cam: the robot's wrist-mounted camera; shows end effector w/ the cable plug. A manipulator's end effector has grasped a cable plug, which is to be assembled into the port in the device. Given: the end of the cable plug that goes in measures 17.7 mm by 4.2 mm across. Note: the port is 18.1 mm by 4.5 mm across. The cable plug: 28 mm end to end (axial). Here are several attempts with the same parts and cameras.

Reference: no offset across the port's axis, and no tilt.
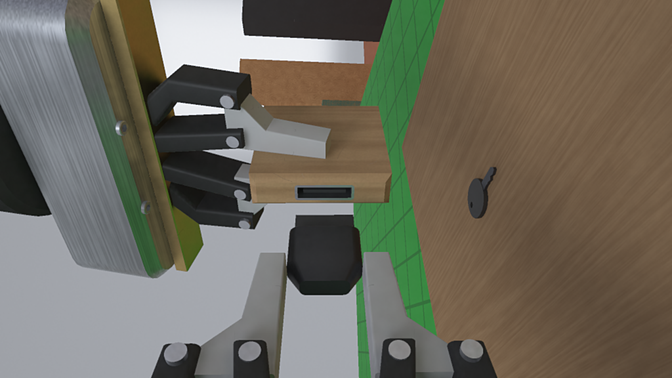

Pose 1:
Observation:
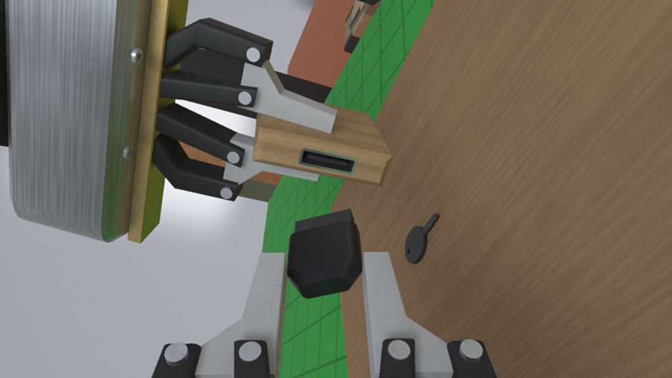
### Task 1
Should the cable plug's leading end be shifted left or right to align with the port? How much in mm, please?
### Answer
right, 5.3 mm
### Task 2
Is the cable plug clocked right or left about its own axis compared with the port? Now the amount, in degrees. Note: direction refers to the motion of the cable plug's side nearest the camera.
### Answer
left, 32°
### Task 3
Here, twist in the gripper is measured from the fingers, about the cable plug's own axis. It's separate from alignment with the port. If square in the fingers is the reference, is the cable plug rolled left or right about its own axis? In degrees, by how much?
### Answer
left, 17°
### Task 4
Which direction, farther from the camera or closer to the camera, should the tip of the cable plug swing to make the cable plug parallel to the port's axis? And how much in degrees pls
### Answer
farther, 9°
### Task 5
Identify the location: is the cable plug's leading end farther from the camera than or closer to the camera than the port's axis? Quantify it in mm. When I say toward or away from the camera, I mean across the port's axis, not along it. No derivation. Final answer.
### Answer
farther, 9.1 mm
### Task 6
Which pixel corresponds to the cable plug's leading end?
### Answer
(324, 219)
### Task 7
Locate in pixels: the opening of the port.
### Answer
(327, 161)
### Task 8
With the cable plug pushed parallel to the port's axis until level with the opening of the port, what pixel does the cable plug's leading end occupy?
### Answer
(318, 188)

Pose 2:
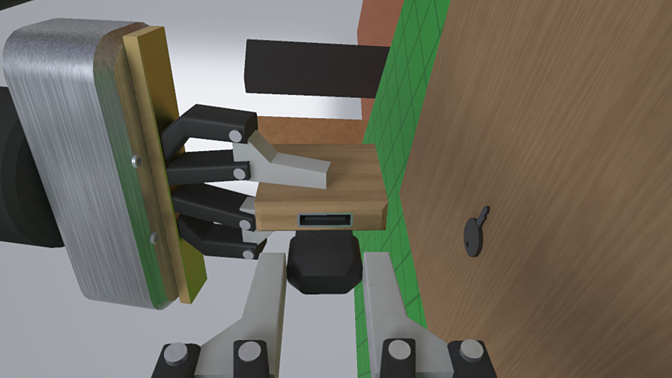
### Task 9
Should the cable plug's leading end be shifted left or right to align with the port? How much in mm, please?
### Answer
right, 0.4 mm
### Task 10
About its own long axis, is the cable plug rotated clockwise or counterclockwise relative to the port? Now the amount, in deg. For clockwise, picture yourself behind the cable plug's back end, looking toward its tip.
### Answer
0°
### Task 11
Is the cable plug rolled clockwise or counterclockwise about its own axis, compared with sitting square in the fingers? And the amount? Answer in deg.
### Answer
0°
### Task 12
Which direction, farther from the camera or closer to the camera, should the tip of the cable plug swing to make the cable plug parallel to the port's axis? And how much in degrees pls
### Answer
closer, 8°
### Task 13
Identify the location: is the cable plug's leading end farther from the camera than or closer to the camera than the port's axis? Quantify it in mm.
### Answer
closer, 6.3 mm
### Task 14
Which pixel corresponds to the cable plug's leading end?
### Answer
(324, 235)
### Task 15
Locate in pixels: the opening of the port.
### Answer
(325, 220)
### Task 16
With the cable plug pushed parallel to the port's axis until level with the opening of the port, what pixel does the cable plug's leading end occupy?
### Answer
(323, 205)

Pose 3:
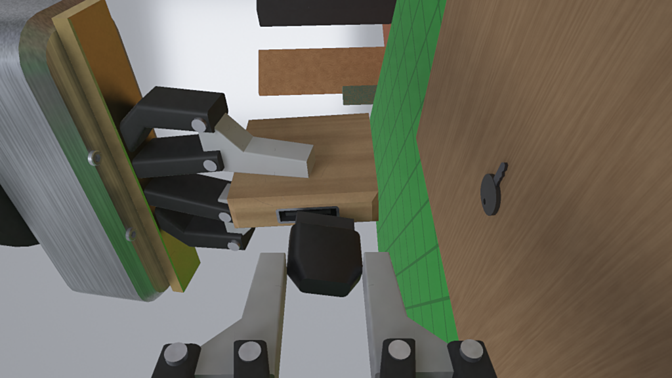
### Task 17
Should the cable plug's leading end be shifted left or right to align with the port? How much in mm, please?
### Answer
left, 5.2 mm
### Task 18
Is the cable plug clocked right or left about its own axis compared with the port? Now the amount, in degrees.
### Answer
right, 15°
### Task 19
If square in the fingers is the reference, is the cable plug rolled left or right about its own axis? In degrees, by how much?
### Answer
right, 11°
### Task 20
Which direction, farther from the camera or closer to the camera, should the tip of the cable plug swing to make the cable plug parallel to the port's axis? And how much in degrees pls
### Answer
closer, 2°
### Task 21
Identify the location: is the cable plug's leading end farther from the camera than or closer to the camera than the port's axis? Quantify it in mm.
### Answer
closer, 0.5 mm
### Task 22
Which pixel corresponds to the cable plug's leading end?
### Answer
(324, 219)
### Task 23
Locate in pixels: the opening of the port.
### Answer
(308, 214)
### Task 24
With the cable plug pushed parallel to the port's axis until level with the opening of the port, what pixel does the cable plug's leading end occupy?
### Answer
(324, 214)

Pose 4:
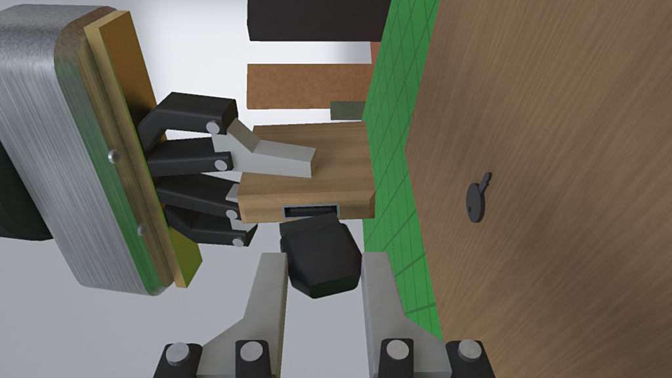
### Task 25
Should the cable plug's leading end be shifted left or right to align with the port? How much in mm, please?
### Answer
right, 1.0 mm
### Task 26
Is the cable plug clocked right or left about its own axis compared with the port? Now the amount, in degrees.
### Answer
right, 3°
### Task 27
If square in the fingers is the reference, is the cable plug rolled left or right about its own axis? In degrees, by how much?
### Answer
0°
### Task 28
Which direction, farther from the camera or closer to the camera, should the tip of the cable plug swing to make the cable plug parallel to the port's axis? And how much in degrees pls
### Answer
closer, 2°
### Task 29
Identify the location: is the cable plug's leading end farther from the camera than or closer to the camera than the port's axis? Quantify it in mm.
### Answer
closer, 7.6 mm
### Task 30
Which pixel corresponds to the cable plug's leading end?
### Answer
(307, 222)
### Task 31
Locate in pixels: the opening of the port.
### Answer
(310, 211)
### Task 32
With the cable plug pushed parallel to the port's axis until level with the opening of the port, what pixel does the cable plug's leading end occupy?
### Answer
(308, 193)

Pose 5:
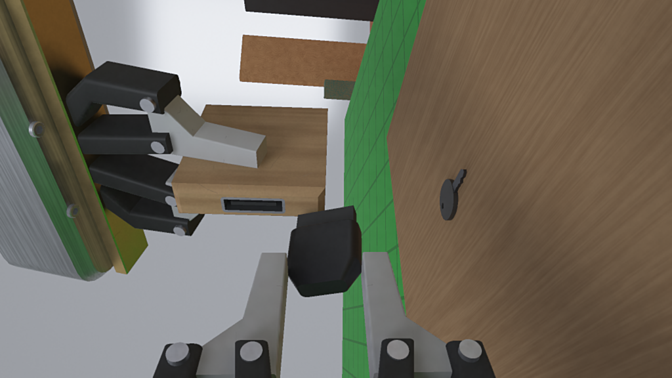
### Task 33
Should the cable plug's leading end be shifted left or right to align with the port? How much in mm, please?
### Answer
left, 23.0 mm
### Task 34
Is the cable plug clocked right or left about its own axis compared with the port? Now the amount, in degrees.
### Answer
left, 17°
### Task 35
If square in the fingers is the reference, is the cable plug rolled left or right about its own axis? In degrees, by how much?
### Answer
left, 16°
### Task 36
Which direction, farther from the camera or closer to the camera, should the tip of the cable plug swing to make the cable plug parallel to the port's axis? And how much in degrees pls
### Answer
farther, 3°
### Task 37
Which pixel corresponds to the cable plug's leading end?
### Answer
(327, 214)
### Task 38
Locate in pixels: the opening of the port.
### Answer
(253, 205)
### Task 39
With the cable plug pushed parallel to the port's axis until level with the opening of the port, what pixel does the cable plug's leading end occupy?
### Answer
(327, 207)

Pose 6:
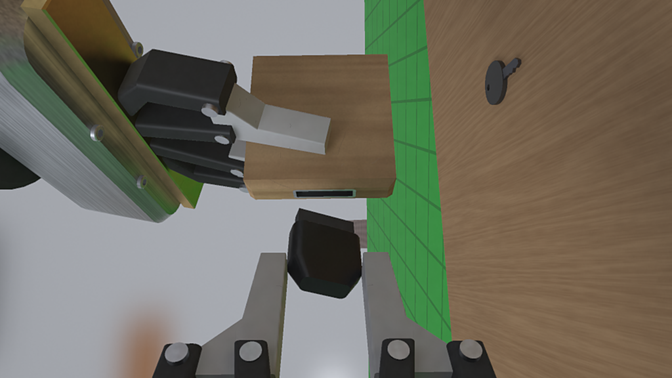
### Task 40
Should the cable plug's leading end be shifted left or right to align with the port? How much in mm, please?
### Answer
0.0 mm
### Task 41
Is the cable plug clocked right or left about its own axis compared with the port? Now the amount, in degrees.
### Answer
right, 21°
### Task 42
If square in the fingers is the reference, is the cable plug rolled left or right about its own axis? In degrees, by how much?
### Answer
right, 19°
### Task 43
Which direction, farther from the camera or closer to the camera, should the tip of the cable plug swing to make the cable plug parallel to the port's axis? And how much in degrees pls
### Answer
closer, 28°
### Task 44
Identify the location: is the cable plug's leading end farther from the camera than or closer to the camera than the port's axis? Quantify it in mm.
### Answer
0.0 mm
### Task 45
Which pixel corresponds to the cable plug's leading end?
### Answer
(324, 219)
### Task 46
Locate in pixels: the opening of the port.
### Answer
(324, 193)
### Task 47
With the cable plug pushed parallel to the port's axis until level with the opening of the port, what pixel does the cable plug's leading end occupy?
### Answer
(324, 193)

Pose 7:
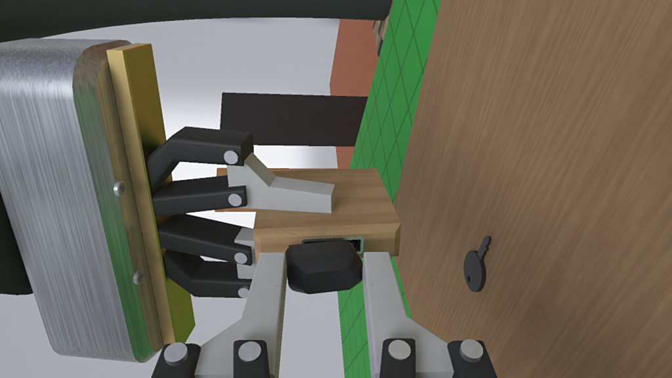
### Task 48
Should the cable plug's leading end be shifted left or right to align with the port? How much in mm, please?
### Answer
right, 5.0 mm
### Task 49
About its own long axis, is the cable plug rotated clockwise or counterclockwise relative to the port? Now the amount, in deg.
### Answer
counterclockwise, 2°
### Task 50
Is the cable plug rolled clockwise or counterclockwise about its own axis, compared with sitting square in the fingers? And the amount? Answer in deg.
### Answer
counterclockwise, 3°
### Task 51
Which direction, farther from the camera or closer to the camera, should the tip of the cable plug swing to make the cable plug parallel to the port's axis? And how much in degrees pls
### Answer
closer, 13°
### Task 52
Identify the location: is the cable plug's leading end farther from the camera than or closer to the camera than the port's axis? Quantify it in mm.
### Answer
closer, 0.8 mm
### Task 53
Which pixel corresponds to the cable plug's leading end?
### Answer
(317, 248)
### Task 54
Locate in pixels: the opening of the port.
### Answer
(332, 246)
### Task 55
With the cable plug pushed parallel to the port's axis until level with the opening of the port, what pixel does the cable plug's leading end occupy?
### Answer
(316, 246)
